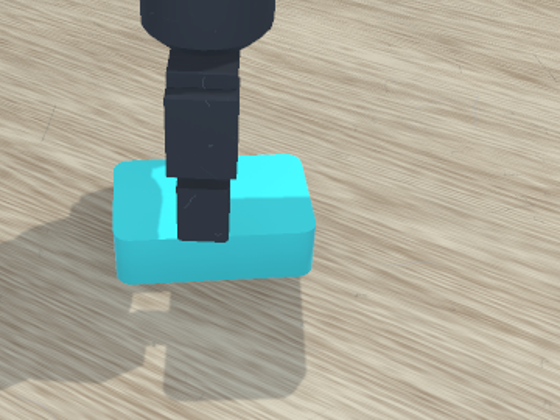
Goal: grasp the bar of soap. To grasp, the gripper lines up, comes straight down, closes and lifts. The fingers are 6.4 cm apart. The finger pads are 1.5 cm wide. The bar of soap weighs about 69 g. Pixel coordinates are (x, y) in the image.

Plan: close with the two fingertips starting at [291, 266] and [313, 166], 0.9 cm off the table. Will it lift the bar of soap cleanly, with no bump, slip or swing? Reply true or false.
false
